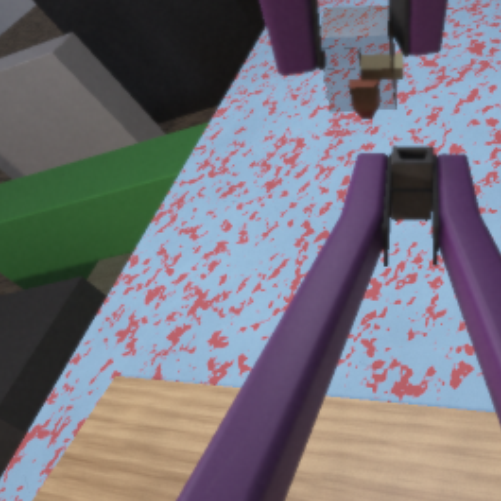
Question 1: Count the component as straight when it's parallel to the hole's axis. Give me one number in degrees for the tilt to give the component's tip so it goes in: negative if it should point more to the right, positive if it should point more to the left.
+4°
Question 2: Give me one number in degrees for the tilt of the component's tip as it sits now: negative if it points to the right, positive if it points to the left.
-4°
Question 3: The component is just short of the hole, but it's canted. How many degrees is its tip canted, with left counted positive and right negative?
-4°
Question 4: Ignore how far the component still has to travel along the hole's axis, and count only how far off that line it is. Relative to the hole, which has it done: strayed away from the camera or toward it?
away
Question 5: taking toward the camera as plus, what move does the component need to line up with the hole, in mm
+4.1 mm
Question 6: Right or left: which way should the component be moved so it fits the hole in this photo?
right
